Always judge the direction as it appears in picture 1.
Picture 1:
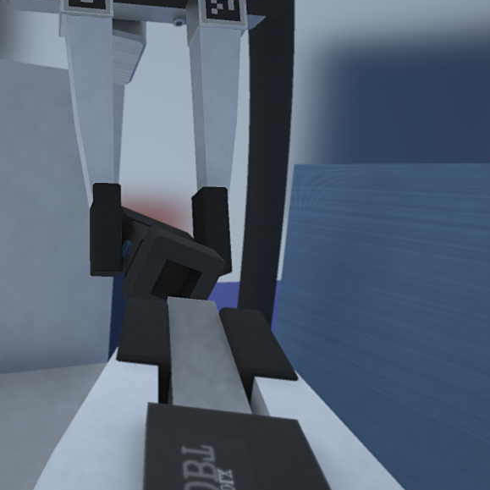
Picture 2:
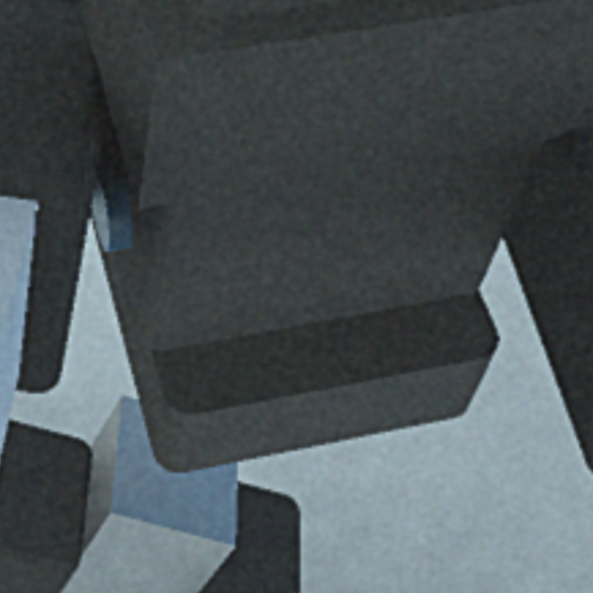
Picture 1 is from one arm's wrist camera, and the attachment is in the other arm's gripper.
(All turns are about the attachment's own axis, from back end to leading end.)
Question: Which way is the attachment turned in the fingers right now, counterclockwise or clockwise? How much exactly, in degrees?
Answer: clockwise, 20°
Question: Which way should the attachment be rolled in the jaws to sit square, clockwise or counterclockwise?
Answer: counterclockwise
